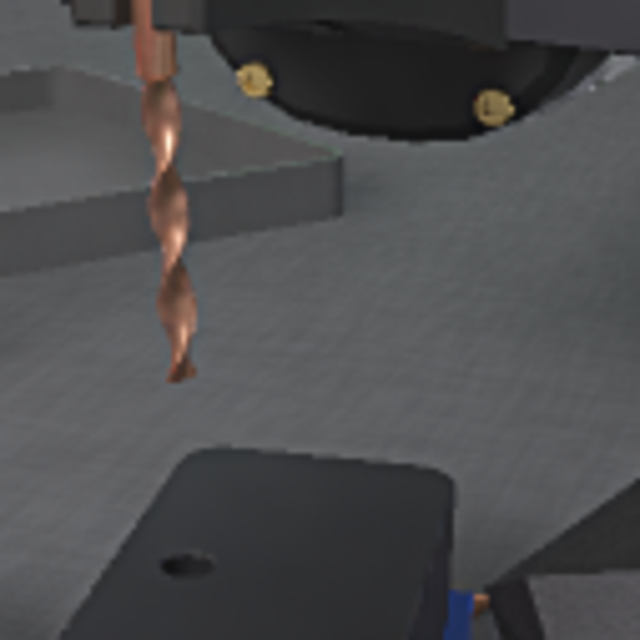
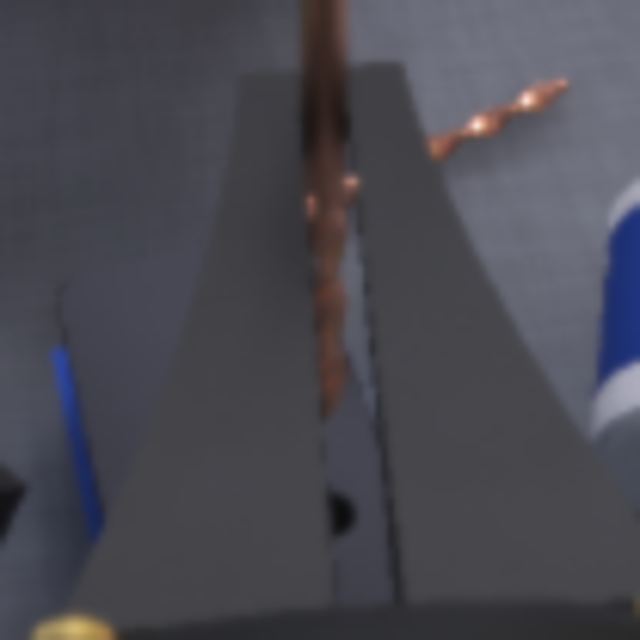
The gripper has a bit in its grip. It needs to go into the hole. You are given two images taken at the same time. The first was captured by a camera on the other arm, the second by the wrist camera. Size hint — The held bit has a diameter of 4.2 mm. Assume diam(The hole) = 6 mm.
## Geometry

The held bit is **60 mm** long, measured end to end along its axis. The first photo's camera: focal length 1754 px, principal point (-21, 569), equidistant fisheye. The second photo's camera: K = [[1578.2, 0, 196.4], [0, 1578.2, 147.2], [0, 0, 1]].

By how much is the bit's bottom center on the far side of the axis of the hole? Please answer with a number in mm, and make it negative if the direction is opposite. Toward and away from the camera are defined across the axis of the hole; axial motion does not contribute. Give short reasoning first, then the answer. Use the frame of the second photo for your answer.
The second photo: bottom at (327, 407), hole at (329, 514)
The first photo: bottom at (181, 377), hole at (188, 564)
Let g be the gap along the axis, d the offset away from the second photo's camera, and s the offset to the right in the second photo
s ≈ 0.6 mm
In the second photo it looks 11.5 mm out along the axis: 0.53 g + 0.85 d = 11.5
In the first photo it looks 20.1 mm out along the axis: 0.9 g - 0.39 d + 0.21 s = 20.1
Solving: g = 22.1 mm, d = -0.2 mm
Answer: -0.2
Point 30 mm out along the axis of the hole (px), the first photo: (184, 310)
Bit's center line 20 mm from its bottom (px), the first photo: (168, 199)
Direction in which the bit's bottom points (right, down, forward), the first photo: [0.11, 0.88, 0.46]
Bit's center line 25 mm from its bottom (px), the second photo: (325, 250)
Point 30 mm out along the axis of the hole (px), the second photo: (319, 362)
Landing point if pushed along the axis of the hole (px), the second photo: (334, 515)
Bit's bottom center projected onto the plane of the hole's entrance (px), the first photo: (184, 562)
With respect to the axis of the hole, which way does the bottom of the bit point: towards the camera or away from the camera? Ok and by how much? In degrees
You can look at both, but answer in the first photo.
1° away
